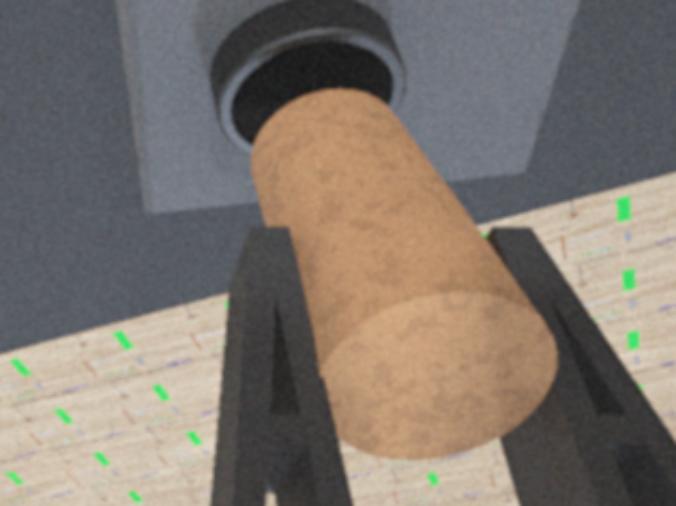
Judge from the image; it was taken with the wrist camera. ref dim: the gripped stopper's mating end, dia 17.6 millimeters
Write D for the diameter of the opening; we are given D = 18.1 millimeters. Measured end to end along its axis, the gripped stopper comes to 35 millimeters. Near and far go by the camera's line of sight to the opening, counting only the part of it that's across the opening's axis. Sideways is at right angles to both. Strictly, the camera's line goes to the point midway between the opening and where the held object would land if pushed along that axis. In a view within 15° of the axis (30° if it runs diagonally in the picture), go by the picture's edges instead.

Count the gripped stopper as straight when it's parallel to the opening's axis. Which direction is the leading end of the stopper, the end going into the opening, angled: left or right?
left
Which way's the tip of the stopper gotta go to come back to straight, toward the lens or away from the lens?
Toward
